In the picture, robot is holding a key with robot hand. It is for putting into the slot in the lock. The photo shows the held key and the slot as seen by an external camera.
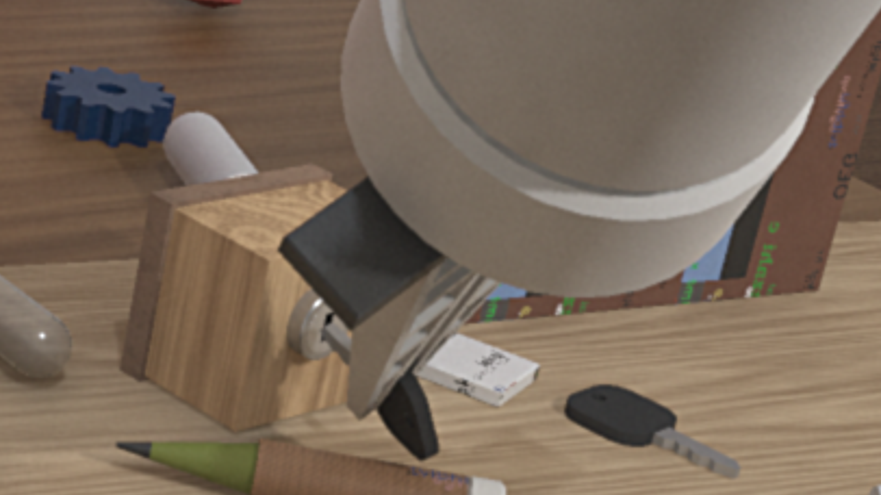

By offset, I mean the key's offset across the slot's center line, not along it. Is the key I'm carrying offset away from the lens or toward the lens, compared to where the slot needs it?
It's offset toward the lens.
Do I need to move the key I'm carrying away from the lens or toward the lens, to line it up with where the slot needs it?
I need to move it away from the lens.
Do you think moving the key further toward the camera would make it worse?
Yes
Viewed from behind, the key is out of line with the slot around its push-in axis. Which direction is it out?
Counterclockwise
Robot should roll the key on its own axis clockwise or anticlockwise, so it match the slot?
clockwise
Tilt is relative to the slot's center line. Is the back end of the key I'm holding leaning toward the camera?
Yes.
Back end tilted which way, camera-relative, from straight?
Toward the camera.
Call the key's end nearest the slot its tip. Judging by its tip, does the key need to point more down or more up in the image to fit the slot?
down
